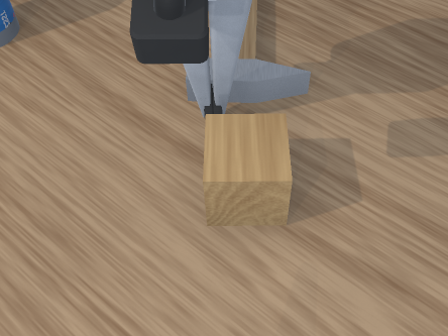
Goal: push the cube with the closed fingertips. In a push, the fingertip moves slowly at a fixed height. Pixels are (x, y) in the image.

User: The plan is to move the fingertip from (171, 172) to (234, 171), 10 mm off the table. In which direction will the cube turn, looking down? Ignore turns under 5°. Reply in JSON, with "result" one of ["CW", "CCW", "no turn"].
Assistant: {"result": "CW"}
